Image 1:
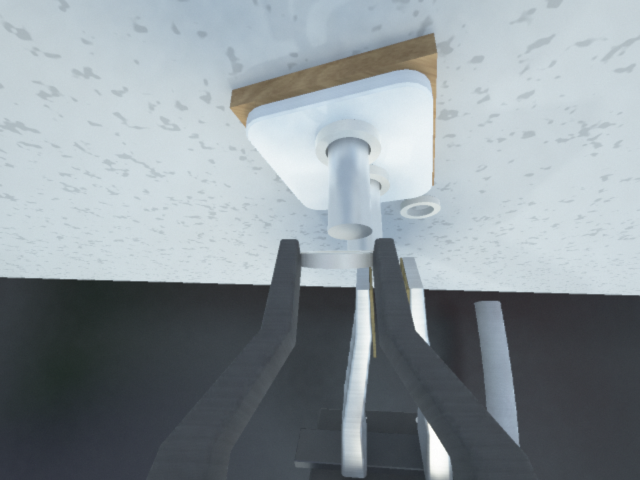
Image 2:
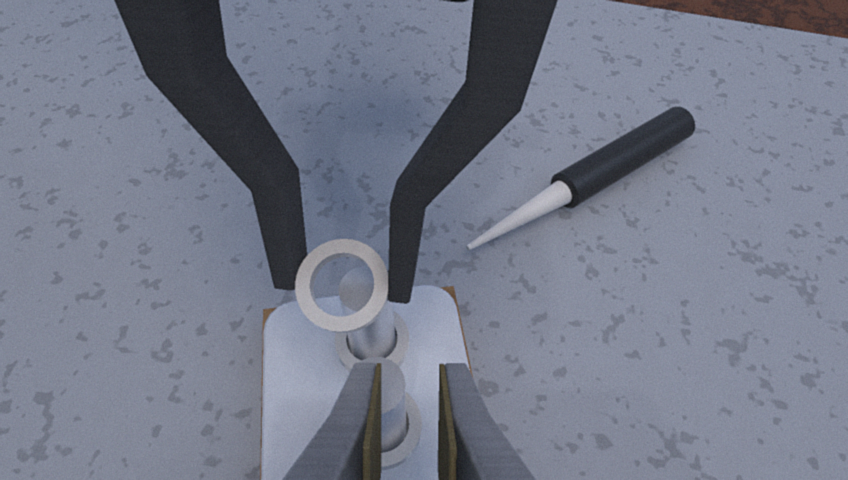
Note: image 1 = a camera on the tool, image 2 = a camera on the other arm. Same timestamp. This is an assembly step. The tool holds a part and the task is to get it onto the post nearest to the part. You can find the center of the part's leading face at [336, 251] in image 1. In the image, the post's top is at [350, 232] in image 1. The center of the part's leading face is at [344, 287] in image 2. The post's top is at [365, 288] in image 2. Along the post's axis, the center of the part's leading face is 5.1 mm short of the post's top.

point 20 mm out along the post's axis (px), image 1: [351, 298]
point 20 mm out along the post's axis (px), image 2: [359, 243]
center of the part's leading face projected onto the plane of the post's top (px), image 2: [346, 297]
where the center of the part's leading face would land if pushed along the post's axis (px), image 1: [336, 236]

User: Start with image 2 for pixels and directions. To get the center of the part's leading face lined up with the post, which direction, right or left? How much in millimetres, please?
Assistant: right, 4.9 mm

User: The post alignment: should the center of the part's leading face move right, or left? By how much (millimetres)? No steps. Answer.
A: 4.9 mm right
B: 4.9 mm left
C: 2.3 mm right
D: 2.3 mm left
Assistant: A

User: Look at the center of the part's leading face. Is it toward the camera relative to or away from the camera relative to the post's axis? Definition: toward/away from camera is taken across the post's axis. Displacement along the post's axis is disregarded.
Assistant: toward

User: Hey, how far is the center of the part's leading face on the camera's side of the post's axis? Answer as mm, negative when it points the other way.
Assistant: 1.7

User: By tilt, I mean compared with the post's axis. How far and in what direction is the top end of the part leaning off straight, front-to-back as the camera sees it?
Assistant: 19° toward the camera

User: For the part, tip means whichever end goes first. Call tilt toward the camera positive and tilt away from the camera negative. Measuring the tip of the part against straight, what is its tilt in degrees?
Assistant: -19°
